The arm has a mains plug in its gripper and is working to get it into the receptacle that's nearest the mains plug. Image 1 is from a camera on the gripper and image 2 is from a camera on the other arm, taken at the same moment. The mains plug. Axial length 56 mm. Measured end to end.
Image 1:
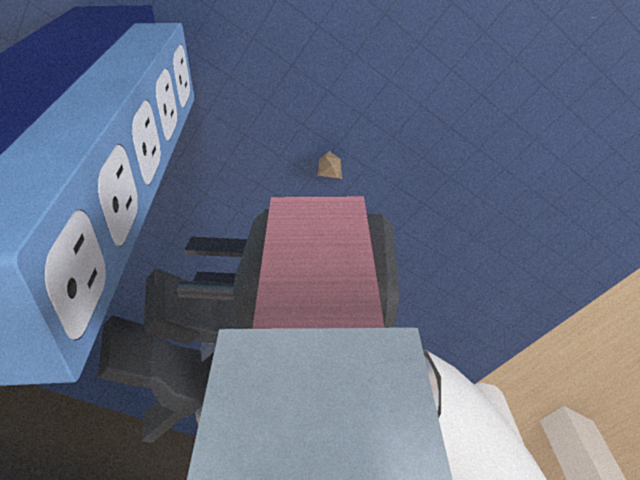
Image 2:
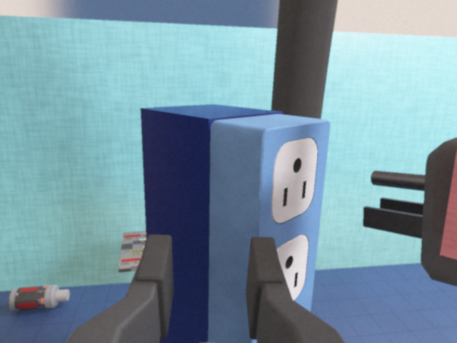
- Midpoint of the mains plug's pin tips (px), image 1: (184, 275)
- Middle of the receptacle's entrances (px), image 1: (79, 273)
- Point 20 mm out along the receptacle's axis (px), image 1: (153, 270)
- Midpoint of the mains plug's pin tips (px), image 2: (372, 195)
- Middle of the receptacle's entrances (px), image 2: (296, 180)
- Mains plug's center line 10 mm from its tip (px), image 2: (406, 200)
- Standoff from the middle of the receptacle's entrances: 28.9 mm
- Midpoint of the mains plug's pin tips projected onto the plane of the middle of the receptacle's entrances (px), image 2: (295, 176)
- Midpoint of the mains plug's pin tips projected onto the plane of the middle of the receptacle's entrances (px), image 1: (77, 279)

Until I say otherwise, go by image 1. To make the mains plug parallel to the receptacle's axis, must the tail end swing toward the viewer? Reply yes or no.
No

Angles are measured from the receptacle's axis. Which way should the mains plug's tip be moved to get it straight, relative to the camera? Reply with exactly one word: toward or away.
toward

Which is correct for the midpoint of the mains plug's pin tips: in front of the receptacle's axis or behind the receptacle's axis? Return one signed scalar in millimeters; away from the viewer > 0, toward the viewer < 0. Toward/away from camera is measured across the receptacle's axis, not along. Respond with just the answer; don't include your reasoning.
-1.1

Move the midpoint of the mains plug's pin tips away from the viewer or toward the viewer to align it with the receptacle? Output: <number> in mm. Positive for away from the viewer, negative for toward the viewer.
1.1

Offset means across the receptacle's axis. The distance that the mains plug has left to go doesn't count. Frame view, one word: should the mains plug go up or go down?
up

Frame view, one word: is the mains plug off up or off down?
down

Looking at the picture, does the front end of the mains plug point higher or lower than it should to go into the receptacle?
higher

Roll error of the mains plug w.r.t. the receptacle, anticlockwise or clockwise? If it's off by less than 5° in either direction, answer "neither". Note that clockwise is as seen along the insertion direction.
neither

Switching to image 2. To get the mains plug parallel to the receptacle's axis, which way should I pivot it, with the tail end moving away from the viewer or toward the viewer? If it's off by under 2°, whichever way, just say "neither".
Away

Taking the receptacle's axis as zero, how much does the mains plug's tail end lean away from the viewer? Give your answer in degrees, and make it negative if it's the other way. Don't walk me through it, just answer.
-3

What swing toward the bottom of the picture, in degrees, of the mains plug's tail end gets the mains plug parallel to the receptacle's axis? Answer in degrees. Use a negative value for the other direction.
6

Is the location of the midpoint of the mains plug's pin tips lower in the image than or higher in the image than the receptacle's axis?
Higher
